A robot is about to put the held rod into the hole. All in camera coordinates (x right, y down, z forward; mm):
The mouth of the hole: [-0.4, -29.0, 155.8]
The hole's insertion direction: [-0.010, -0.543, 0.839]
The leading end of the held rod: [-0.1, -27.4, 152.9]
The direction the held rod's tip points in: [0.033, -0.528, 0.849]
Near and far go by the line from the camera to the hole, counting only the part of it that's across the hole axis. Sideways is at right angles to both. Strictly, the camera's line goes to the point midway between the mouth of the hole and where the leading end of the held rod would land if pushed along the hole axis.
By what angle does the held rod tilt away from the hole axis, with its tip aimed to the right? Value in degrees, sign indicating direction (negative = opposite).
2

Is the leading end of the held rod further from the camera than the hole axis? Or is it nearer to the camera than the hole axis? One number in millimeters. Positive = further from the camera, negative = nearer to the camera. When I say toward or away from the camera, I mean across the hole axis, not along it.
-0.2

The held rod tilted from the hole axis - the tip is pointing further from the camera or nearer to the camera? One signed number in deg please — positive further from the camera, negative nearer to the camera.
1
